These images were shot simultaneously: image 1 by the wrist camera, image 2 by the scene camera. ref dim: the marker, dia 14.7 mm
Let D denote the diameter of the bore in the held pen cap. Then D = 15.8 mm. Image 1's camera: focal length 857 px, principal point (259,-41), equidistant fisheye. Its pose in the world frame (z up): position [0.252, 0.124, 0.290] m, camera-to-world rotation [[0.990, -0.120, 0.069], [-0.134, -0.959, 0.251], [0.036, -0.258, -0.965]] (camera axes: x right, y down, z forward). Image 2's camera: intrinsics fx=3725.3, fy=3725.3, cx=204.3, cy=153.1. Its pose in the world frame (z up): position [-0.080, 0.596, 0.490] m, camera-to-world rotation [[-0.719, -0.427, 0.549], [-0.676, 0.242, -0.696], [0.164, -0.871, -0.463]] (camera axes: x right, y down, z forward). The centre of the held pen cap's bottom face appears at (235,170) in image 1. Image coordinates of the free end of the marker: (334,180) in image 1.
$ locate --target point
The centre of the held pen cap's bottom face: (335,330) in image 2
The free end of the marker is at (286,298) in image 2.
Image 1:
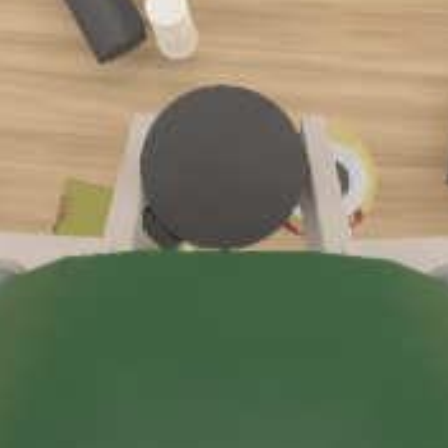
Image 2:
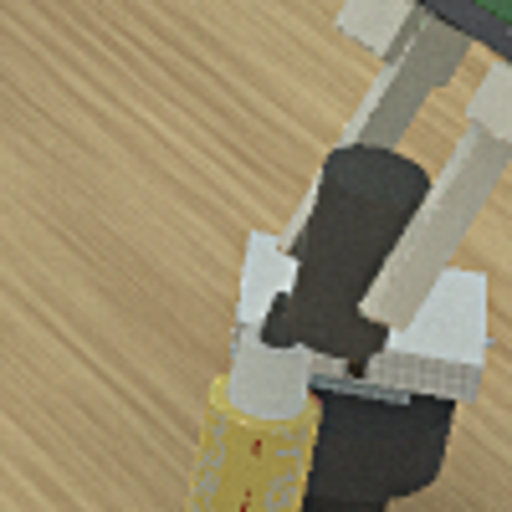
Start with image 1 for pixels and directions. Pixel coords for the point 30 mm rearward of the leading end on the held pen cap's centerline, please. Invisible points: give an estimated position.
(224,167)
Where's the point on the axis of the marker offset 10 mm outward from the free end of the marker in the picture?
(342,180)
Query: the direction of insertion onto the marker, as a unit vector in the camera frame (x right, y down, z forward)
[-0.04, 0.26, 0.97]
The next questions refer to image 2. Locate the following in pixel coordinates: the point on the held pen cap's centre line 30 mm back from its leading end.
(373,188)
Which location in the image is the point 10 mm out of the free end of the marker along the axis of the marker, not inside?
(295,251)
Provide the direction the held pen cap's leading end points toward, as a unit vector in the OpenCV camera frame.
[-0.20, 0.85, 0.49]
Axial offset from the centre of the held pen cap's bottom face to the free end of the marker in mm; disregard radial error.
2.3 mm
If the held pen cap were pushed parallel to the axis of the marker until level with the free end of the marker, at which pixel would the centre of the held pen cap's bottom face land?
(333,341)
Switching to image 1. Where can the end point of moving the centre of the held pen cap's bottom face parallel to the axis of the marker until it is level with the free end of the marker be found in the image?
(235,170)
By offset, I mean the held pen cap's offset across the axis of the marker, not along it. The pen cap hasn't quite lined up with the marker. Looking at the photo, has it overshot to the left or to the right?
It has overshot to the left.
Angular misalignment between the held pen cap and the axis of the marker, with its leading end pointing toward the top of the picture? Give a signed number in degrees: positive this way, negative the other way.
0
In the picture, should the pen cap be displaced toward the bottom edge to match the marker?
Yes
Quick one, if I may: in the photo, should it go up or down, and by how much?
Down, 1.7 mm
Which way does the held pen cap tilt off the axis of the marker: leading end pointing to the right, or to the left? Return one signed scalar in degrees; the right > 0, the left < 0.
+3
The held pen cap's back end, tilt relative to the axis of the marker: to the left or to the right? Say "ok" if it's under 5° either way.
ok
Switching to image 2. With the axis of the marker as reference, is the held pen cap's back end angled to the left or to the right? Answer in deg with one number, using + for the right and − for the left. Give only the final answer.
+3
